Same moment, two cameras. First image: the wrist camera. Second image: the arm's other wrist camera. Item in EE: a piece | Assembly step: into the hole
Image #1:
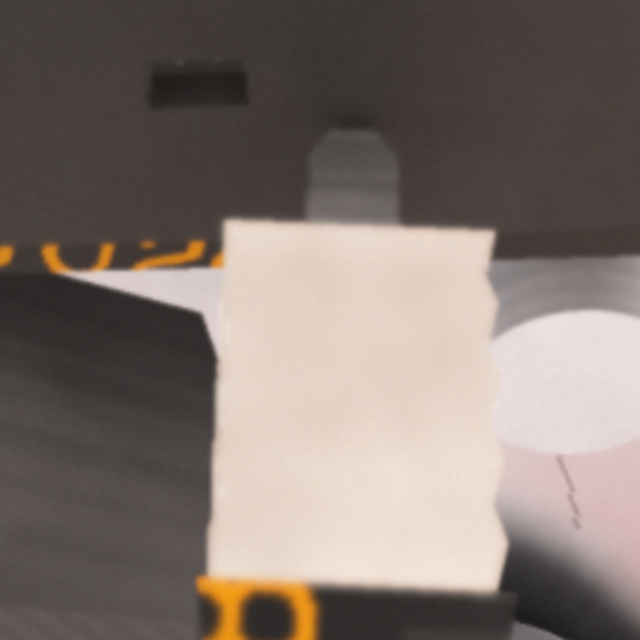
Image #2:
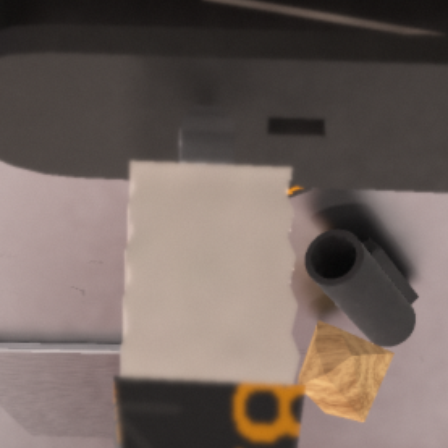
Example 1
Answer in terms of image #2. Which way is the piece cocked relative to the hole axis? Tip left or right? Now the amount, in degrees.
Left, 2 degrees

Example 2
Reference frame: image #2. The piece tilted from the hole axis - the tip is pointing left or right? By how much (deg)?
Left, 2 degrees

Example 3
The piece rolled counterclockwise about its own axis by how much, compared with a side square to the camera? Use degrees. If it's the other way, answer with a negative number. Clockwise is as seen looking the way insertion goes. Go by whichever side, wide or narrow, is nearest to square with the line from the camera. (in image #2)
-3

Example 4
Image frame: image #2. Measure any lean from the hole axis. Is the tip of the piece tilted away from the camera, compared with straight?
Yes

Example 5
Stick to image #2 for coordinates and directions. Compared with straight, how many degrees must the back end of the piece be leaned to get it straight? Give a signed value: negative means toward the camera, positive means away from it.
+9°

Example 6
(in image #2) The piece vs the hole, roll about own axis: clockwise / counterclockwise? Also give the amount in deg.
Clockwise, 4 degrees

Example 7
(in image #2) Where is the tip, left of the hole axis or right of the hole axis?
Left

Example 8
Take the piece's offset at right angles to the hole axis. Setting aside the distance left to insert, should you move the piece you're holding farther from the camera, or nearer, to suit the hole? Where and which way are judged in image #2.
Farther

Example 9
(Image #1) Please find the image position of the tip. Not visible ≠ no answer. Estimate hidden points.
(352, 137)

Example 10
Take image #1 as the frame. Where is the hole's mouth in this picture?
(197, 86)

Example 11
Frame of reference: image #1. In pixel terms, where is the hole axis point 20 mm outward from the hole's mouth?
(190, 337)

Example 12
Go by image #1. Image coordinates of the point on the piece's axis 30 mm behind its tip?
(348, 589)

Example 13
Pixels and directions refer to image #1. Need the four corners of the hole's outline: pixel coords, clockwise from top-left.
(145, 64), (245, 60), (248, 107), (149, 110)

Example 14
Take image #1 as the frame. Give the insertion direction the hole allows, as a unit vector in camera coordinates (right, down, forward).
[0.03, -0.72, 0.70]

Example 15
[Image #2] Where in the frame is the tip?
(206, 110)

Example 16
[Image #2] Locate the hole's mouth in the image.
(297, 127)

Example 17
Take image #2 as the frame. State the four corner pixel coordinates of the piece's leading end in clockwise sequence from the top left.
(194, 105), (220, 106), (219, 115), (193, 114)

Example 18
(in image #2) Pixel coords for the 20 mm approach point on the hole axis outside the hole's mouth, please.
(293, 310)

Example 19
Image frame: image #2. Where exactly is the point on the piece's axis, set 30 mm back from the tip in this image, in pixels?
(204, 383)

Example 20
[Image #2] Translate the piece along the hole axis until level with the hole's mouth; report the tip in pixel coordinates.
(207, 105)

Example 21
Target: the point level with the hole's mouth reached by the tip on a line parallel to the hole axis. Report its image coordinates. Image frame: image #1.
(352, 131)
